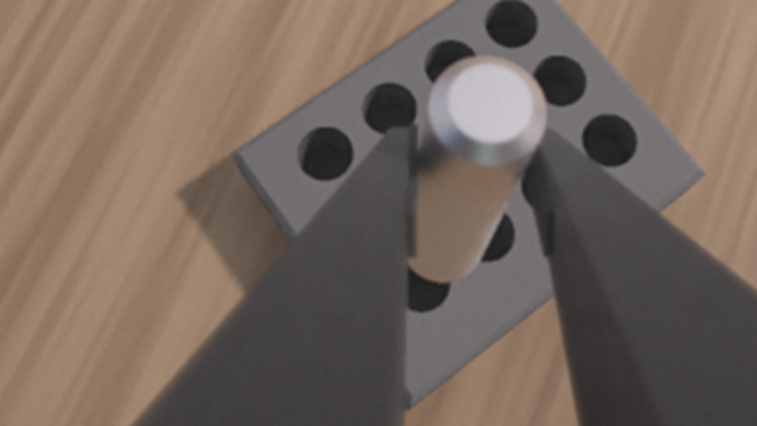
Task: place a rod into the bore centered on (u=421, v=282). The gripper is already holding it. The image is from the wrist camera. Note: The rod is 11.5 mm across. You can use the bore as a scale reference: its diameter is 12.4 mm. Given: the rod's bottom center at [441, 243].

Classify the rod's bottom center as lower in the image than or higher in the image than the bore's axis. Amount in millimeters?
lower, 6.6 mm
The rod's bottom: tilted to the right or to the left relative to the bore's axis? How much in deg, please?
left, 3°
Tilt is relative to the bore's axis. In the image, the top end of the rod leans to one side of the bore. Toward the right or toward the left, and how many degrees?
Toward the right, 3°
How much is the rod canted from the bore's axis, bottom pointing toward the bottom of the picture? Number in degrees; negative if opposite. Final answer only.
5
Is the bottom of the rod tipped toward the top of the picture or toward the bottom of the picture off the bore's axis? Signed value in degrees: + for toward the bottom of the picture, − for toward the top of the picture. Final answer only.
5
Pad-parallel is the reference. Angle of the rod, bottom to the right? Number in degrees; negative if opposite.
-5
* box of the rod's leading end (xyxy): [412, 215, 470, 272]
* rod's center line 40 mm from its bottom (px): [477, 139]
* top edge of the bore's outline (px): [421, 252]
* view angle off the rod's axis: 17°
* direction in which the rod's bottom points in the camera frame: [-0.08, 0.43, 0.90]
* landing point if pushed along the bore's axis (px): [423, 314]
